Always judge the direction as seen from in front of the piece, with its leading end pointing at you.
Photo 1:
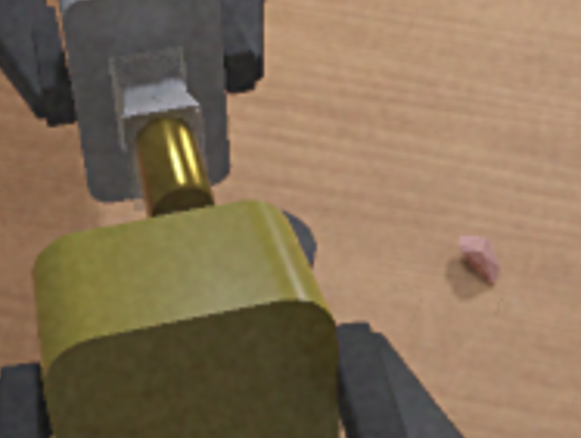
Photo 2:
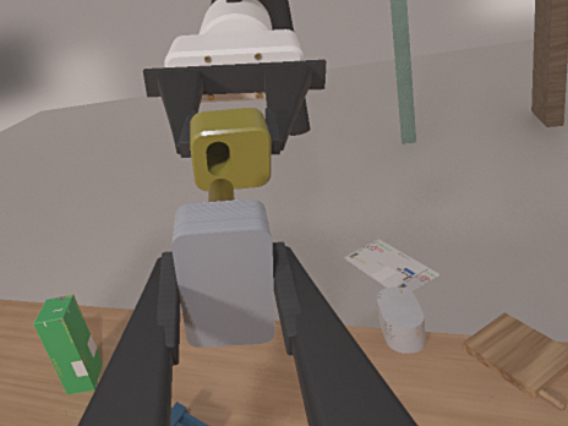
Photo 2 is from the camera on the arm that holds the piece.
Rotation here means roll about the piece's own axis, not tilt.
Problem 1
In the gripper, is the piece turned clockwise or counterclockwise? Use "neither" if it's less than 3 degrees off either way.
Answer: neither
